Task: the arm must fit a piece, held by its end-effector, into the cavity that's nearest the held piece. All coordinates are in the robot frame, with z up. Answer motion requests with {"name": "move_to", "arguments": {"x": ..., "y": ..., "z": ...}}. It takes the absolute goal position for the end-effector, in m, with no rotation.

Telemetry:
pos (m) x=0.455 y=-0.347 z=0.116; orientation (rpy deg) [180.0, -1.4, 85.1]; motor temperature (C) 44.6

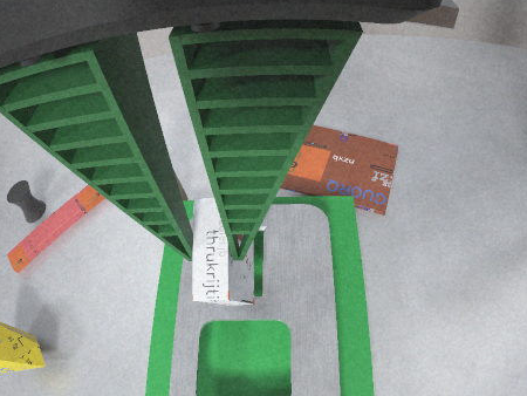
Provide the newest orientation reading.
[180.0, -1.4, 85.1]
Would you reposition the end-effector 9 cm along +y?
{"name": "move_to", "arguments": {"x": 0.455, "y": -0.257, "z": 0.116}}
